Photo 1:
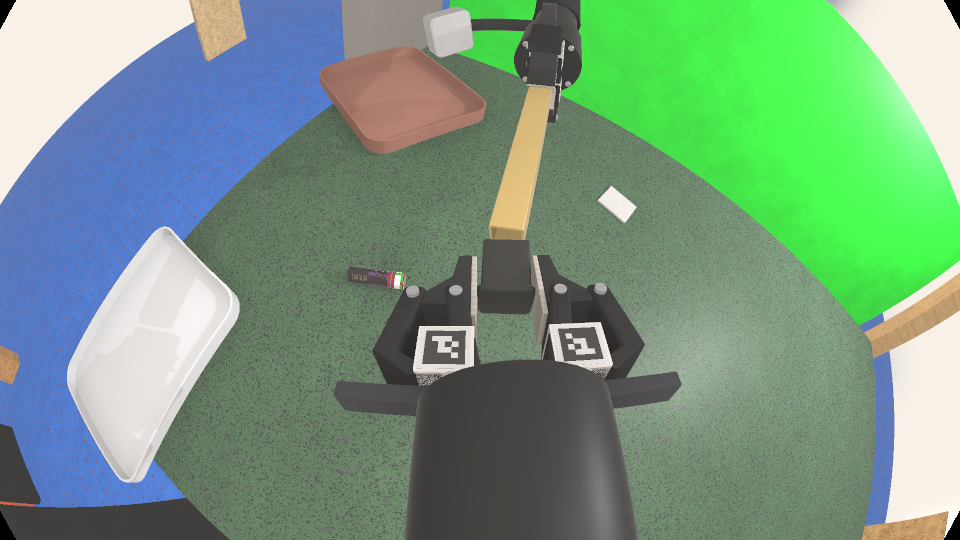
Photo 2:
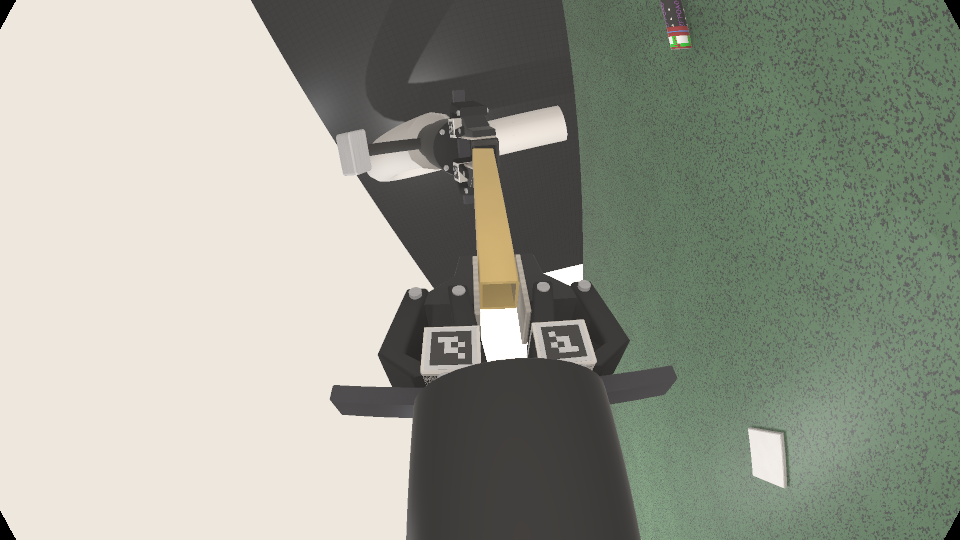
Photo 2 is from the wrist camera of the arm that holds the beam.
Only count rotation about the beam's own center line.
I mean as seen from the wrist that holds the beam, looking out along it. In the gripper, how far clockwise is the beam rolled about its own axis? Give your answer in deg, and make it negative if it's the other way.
1
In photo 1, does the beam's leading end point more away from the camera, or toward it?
Toward
